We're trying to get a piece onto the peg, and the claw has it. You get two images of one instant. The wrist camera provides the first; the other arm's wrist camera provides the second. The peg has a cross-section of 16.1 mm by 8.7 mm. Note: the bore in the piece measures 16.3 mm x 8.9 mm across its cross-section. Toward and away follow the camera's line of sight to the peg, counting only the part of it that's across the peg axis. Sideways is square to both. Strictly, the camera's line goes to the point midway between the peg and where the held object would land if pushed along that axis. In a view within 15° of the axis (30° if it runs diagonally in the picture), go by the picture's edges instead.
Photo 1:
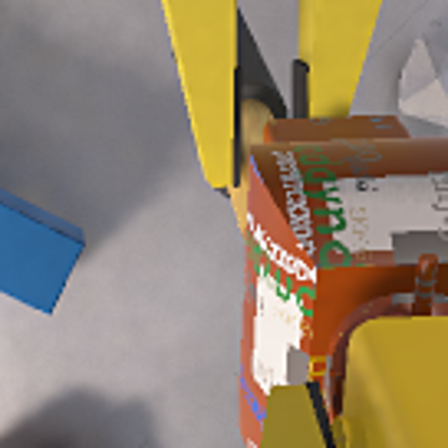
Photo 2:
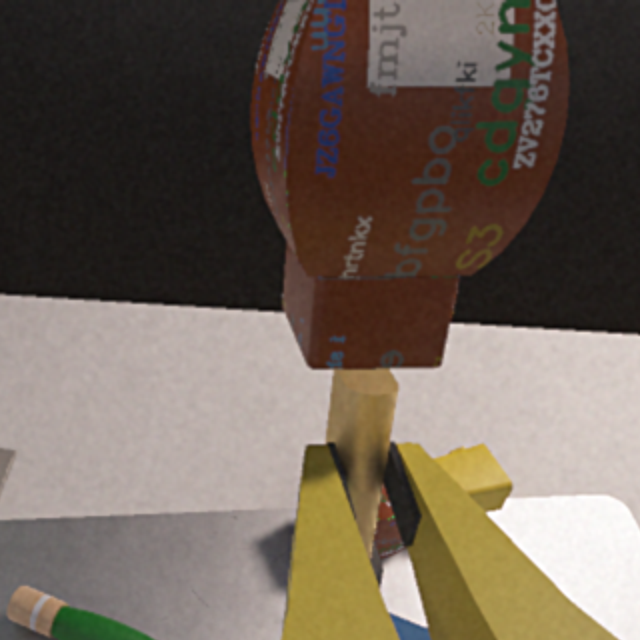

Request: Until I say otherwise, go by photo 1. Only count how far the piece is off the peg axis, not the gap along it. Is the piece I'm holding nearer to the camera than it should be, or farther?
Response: It's nearer than it should be.
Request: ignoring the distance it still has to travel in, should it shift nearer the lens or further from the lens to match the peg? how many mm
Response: further from the lens, 5 mm
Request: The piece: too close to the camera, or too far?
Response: Too close
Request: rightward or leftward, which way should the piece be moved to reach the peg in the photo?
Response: leftward
